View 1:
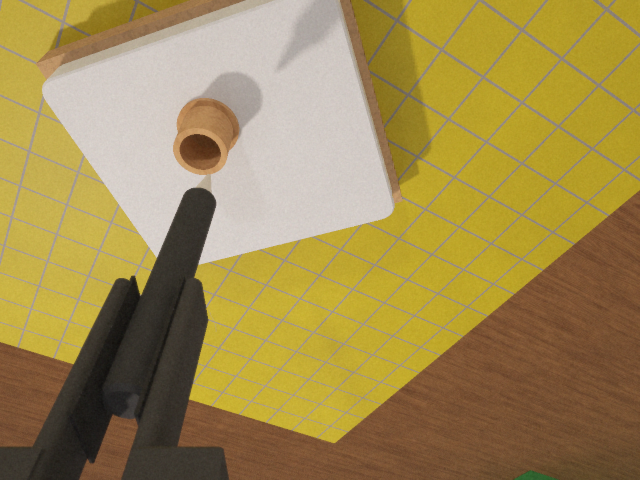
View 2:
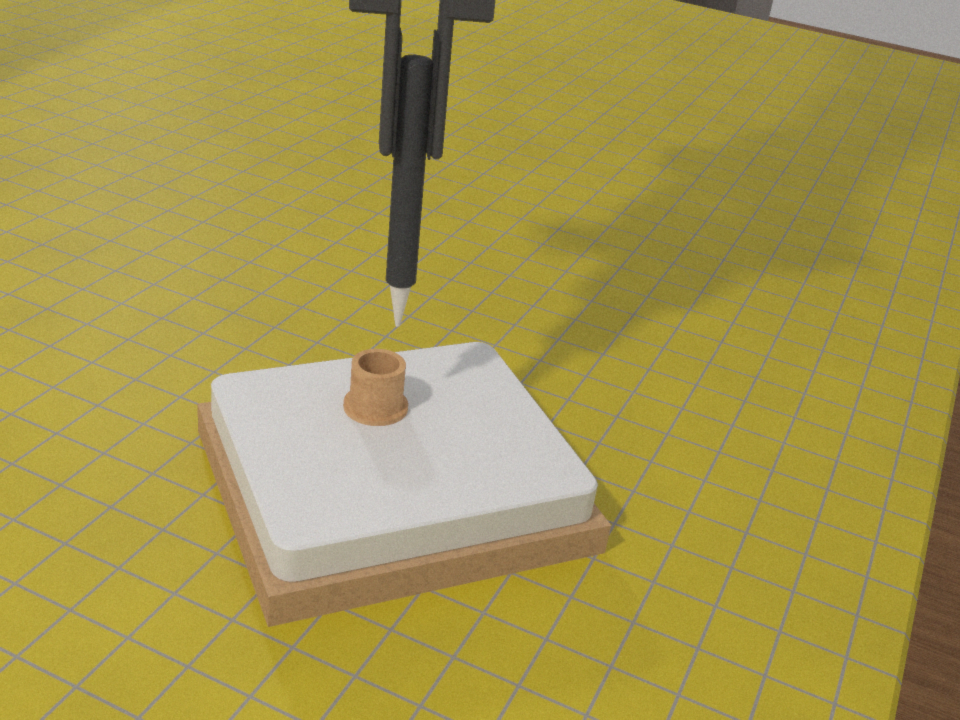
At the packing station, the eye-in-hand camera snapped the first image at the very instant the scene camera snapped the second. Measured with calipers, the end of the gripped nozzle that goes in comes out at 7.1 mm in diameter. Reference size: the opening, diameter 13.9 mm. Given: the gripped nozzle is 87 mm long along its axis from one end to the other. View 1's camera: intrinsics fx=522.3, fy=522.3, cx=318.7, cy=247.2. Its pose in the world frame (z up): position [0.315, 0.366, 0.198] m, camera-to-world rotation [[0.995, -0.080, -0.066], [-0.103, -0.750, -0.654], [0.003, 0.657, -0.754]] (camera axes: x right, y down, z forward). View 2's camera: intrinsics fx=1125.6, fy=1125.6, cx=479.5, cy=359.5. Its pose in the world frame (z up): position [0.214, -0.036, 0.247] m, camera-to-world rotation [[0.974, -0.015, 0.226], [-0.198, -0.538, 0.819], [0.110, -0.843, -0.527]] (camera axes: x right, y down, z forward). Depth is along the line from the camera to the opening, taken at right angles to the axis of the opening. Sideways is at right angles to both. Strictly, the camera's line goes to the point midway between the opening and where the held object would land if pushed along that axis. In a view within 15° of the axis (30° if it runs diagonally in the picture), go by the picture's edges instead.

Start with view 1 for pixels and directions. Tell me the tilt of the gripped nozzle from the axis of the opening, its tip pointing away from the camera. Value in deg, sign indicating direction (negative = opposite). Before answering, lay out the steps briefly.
Tip at [208, 176]
50 mm back along its center line: [172, 275]
If it were straight, that would be at [176, 289]
The difference has a component of 12.1 px toward the camera
At about 2.87 px/mm, that's 12.1 / 2.87 = 4.2 mm
Its tail end leans asin(4.2 / 50) = 5° that way, so its tip points away from the camera
So: 5

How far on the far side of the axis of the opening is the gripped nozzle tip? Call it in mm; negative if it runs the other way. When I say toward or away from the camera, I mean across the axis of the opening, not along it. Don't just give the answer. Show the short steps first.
View 1: tip at [208, 176], opening at [200, 152]
View 2: tip at [397, 325], opening at [378, 363]
Let g be the gap along the axis, d the offset away from view 1's camera, and s the offset to the right in view 1
s ≈ 4.8 mm
In view 1 it looks 6.1 mm out along the axis: 0.54 g + 0.84 d - 0.02 s = 6.1
In view 2 it looks 12.7 mm out along the axis: 0.84 g - 0.51 d - 0.17 s = 12.7
Solving: g = 14.8 mm, d = -2.1 mm
So: -2.1
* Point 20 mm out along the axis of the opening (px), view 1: [189, 186]
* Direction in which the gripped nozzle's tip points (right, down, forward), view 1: [0.00, -0.58, 0.81]
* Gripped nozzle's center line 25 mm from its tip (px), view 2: [402, 254]
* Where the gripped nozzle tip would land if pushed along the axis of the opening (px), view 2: [394, 363]
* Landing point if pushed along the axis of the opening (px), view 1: [215, 151]

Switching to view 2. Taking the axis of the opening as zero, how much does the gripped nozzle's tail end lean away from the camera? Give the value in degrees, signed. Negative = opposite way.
5

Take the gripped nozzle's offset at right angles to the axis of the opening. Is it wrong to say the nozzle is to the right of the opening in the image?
No
